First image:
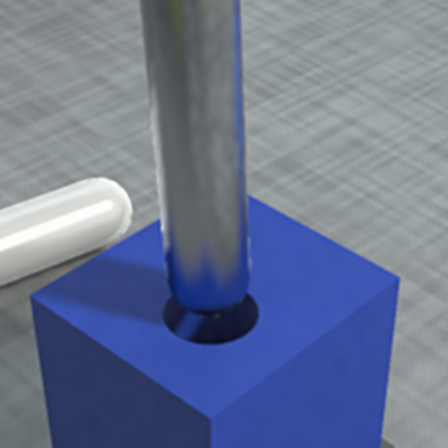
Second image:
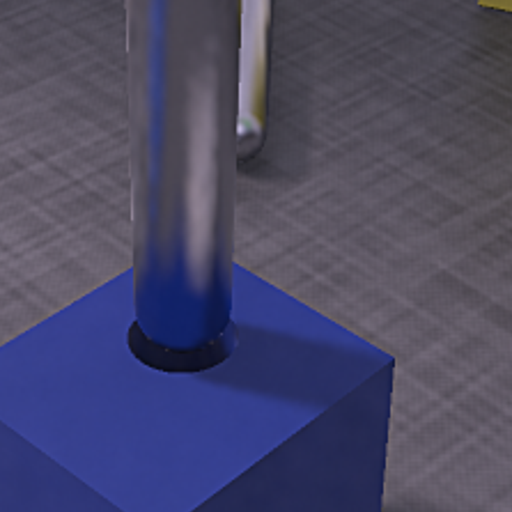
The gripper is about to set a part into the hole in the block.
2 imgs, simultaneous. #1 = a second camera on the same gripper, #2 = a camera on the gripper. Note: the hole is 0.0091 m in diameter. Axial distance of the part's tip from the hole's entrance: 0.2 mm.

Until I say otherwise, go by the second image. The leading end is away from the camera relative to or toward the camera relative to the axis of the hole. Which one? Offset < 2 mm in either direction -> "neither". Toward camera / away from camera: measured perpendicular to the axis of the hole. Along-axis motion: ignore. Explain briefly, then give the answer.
The second image: leading end at (182, 340), hole at (183, 336)
The first image: leading end at (210, 306), hole at (211, 312)
Let g be the gap along the axis, d the offset away from the second image's camera, and s the offset to the right in the second image
s ≈ 0.0 mm
In the second image it looks -0.3 mm out along the axis: 0.76 g + 0.65 d = -0.3
In the first image it looks 0.6 mm out along the axis: 0.76 g - 0.65 d - 0.03 s = 0.6
Solving: g = 0.2 mm, d = -0.7 mm
=> neither

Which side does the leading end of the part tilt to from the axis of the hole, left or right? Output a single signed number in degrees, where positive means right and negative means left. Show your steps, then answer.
Leading end at (182, 340)
20 mm back along its center line: (183, 129)
If it were straight, that would be at (173, 129)
The difference has a component of 10.5 px right
At about 13.98 px/mm, that's 10.5 / 13.98 = 0.8 mm
Its top leans asin(0.8 / 20) = 2° that way, so its leading end points left
=> -2
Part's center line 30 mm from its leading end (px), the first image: (190, 11)
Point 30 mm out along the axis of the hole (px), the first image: (205, 17)
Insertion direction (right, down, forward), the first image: [-0.03, 0.74, 0.67]
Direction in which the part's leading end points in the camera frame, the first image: [0.01, 0.74, 0.67]
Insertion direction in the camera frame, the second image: [-0.03, 0.71, 0.70]
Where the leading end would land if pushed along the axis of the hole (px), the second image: (182, 342)
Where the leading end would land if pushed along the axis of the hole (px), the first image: (210, 307)
